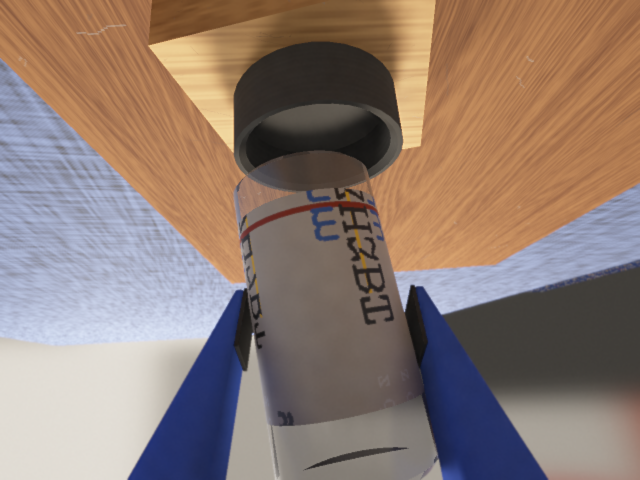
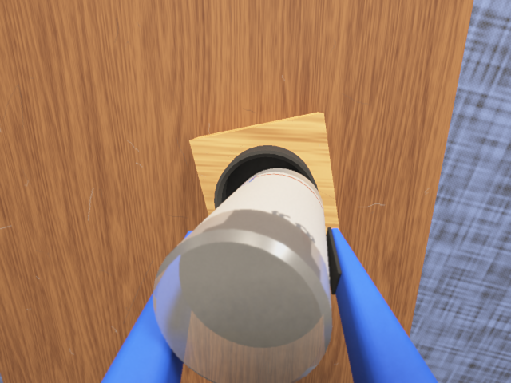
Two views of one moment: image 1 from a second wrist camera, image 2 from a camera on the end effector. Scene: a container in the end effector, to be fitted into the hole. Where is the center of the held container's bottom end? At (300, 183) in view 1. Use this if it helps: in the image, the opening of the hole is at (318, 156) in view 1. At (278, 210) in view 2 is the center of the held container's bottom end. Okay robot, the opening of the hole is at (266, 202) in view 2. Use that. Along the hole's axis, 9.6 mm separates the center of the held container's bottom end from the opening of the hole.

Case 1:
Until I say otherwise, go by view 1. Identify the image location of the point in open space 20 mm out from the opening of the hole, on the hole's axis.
(323, 213)

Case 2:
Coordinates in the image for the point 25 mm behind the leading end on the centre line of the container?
(315, 259)

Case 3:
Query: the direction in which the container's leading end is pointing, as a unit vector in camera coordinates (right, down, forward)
[-0.19, -0.94, 0.27]

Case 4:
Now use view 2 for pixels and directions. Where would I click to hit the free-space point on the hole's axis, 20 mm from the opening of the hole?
(264, 216)

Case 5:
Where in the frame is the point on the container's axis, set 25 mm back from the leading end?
(271, 229)

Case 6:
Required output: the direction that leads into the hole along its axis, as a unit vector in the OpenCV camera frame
[0.08, -0.29, 0.95]

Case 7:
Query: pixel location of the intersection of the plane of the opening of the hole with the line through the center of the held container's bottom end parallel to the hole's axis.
(278, 204)

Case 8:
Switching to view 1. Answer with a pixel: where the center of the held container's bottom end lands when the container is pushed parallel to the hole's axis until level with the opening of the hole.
(298, 156)

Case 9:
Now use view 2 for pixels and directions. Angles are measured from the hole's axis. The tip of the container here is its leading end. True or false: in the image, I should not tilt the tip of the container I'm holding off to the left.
False

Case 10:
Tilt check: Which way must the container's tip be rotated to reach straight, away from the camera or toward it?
The tip must be rotated 2° toward the camera.

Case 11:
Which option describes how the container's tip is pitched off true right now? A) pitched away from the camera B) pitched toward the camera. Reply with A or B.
A

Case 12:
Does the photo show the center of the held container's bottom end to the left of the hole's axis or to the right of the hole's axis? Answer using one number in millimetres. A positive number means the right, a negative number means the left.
6.6

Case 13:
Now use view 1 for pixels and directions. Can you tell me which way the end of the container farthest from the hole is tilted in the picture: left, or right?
Right

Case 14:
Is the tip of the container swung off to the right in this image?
No.
